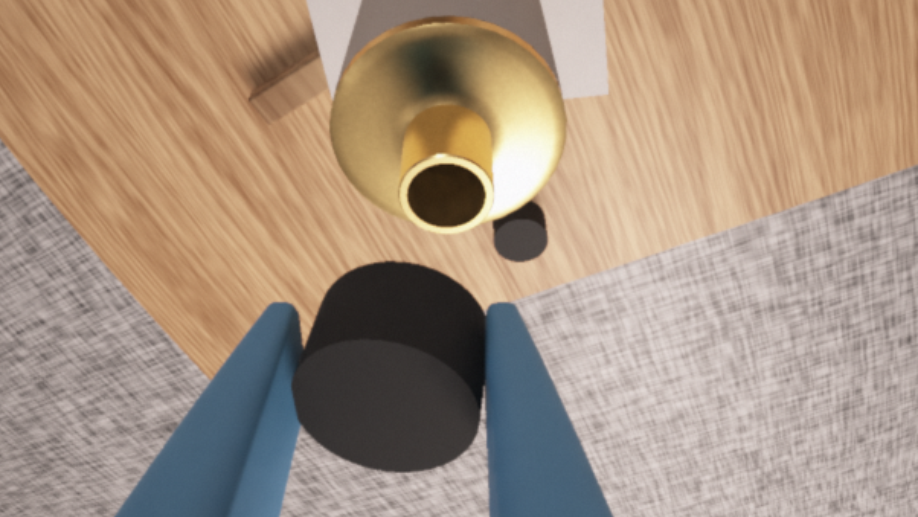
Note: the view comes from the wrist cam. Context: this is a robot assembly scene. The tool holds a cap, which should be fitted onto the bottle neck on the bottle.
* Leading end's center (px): (403, 329)
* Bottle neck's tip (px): (446, 196)
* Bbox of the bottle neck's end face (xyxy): [398, 155, 495, 234]
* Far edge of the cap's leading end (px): (402, 389)
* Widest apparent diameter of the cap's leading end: 172 px
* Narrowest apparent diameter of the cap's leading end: 128 px
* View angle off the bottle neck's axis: 35 degrees
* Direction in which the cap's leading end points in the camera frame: [0.11, -0.61, 0.78]
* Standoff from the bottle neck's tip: 28.6 mm
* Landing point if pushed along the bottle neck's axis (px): (414, 195)
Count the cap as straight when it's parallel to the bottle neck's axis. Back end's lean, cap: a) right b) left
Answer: b
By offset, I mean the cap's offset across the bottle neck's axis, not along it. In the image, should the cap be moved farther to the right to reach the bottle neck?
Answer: Yes
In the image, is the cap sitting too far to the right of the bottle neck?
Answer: No
